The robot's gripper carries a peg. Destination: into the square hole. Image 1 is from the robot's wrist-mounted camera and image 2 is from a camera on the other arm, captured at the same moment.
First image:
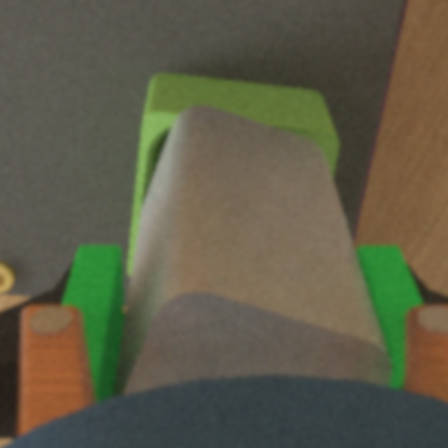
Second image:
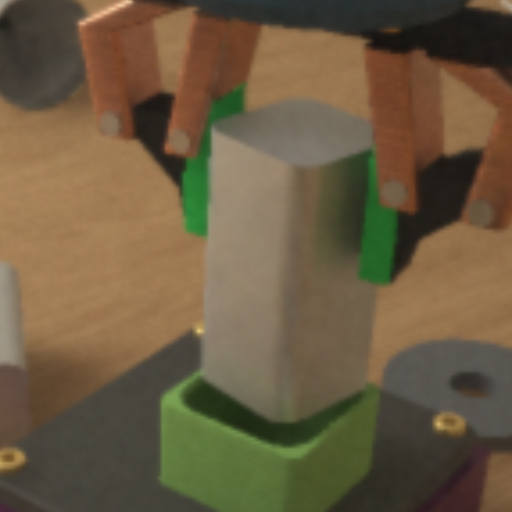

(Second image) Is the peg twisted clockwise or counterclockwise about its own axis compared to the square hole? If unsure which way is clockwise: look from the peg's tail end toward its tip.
Clockwise

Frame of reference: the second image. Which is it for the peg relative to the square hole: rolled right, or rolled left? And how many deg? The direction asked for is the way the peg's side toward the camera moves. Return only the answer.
12° left
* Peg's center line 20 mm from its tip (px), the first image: (235, 254)
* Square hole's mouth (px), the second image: (272, 393)
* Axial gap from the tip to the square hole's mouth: 1.6 mm

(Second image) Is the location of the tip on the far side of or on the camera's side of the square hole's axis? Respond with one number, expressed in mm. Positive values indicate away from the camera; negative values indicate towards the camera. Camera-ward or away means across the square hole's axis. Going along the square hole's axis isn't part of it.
3.9

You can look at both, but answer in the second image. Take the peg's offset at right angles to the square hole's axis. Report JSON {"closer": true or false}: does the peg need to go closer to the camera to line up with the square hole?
{"closer": true}
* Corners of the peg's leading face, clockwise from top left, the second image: (191, 371), (284, 331), (376, 383), (282, 429)
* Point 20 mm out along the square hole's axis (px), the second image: (278, 305)
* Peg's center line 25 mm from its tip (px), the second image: (292, 265)

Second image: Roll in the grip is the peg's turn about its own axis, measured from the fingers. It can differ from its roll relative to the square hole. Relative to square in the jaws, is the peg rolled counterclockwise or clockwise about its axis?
Clockwise
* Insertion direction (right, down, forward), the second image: [-0.02, 0.84, 0.54]
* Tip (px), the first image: (231, 190)
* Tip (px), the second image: (283, 377)
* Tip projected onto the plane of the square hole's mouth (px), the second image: (283, 384)
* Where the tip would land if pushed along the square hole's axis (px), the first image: (231, 186)
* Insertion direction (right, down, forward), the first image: [0.00, -0.38, 0.93]
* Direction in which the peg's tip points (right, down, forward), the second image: [-0.02, 0.84, 0.54]
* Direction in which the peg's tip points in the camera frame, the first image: [0.00, -0.38, 0.93]
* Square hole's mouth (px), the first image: (229, 209)
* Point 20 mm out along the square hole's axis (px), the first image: (233, 274)
